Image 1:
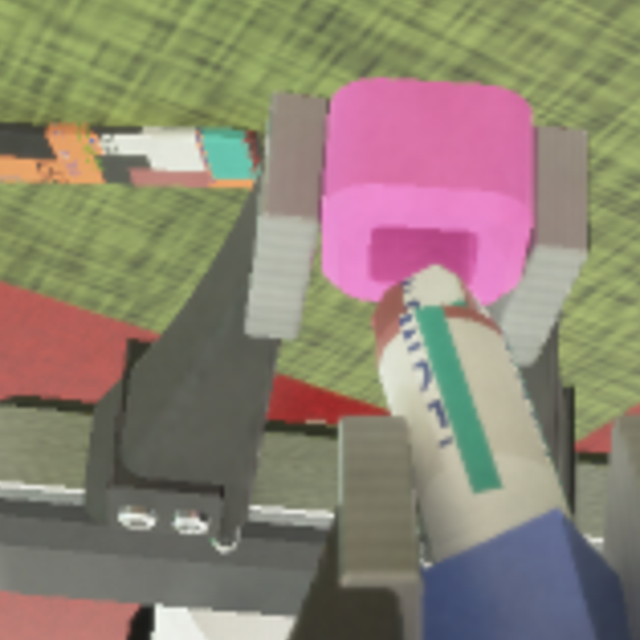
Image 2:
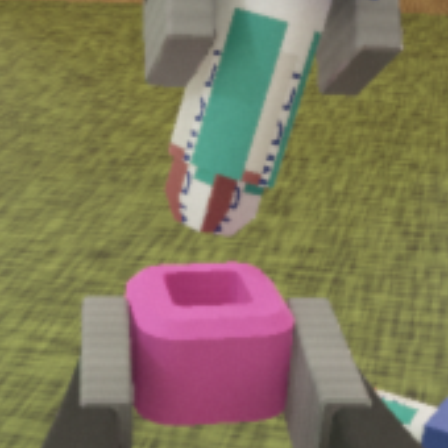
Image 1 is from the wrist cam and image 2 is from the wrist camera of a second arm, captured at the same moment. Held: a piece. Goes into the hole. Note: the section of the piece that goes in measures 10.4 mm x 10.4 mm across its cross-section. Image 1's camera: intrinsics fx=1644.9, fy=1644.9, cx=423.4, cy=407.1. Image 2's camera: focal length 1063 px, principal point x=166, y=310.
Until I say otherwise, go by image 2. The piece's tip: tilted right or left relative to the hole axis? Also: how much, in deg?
13° left

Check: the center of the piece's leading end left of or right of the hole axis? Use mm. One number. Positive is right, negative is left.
-1

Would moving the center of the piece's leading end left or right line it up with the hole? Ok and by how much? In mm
1 mm right

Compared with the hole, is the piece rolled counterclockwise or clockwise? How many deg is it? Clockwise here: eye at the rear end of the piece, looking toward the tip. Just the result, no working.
27° counterclockwise

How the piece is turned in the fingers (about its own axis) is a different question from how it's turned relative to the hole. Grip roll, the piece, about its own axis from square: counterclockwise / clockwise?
counterclockwise

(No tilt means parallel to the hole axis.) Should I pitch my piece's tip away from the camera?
Yes.

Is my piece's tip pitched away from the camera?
No.

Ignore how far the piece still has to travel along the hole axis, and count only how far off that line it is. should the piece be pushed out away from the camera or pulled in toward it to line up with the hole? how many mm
pulled in toward the camera, 5 mm

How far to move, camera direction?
5 mm toward the camera.

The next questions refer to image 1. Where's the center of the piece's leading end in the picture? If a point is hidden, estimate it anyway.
x=423, y=292

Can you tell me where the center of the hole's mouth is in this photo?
x=422, y=257

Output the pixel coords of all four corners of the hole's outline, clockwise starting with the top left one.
x=371, y=225, x=481, y=231, x=471, y=288, x=367, y=282

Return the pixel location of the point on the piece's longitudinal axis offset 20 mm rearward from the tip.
x=473, y=443

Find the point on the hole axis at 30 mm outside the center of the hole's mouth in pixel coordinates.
x=412, y=506

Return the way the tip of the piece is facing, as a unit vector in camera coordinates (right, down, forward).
[-0.25, -0.79, 0.56]

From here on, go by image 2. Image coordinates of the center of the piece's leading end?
x=202, y=227

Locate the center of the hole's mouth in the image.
x=206, y=287

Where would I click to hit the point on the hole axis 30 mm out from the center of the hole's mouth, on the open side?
x=217, y=86

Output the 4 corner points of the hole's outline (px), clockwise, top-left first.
x=160, y=272, x=237, y=269, x=255, y=303, x=173, y=307

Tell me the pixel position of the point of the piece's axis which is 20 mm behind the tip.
x=241, y=95

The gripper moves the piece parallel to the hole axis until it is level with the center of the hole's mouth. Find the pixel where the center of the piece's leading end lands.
x=200, y=273

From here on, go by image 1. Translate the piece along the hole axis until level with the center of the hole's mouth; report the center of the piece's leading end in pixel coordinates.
x=425, y=232
